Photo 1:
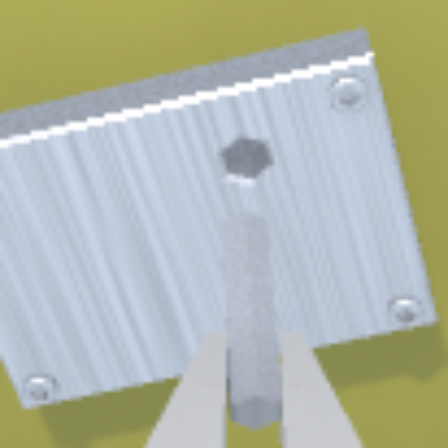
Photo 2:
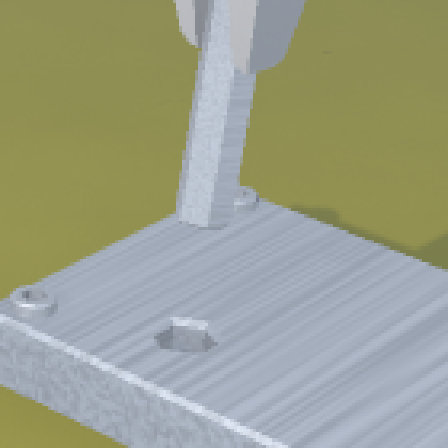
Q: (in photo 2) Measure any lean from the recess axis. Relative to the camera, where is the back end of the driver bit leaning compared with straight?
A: Away from the camera

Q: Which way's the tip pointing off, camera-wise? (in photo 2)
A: Toward the camera.

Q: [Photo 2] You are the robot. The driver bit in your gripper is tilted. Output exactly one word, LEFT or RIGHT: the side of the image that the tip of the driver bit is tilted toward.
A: LEFT

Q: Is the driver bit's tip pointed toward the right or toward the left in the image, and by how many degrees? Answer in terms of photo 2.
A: Toward the left, 3.9°

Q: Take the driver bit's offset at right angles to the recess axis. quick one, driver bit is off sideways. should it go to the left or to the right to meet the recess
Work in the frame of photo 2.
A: to the left

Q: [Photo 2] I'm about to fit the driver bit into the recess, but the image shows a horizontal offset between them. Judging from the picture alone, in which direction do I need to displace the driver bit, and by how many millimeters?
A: Left, 0.7 mm.

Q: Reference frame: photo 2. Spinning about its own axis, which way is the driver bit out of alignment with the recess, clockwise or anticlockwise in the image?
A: It's out clockwise.

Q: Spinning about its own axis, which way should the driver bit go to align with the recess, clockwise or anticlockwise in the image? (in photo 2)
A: It should go anticlockwise.
